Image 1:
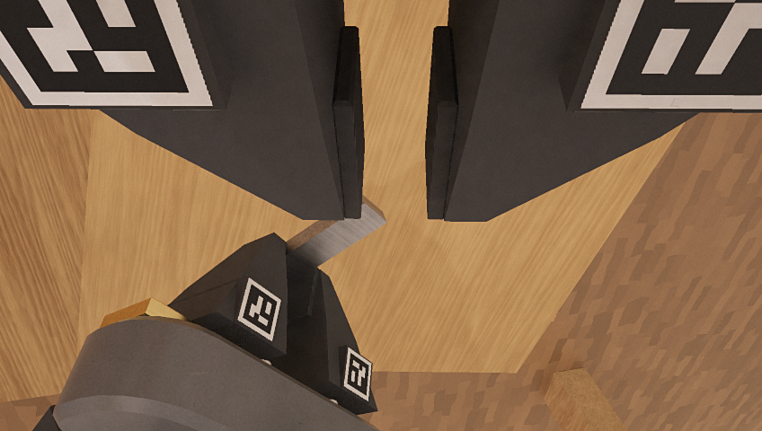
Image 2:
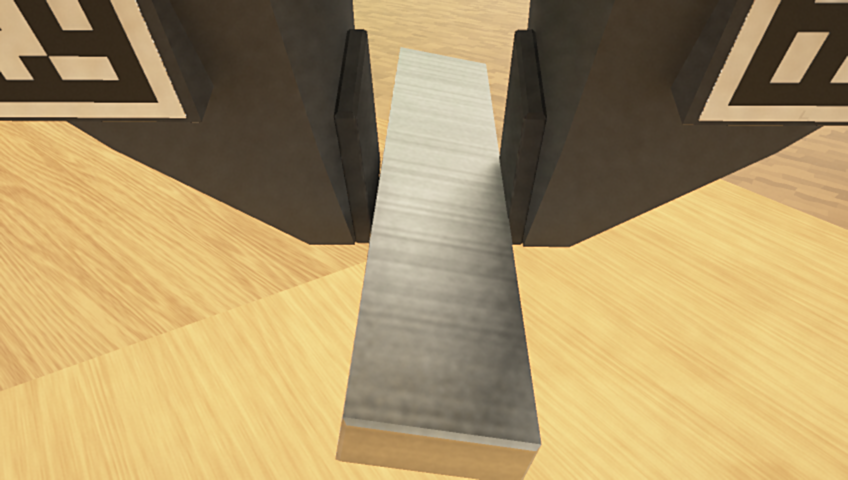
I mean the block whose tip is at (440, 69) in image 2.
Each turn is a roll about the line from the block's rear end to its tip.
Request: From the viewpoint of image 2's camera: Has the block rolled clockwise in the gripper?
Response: yes
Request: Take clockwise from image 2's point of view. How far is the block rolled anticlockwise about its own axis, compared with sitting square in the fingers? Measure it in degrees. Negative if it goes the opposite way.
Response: -11.2
